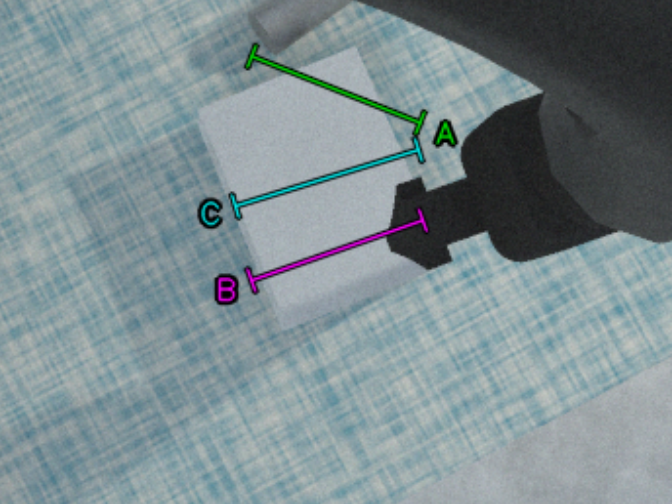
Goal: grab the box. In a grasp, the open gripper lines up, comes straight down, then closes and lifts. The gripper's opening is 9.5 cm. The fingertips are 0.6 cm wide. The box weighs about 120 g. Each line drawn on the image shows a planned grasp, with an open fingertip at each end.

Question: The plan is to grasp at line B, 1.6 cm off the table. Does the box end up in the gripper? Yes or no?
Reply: Yes
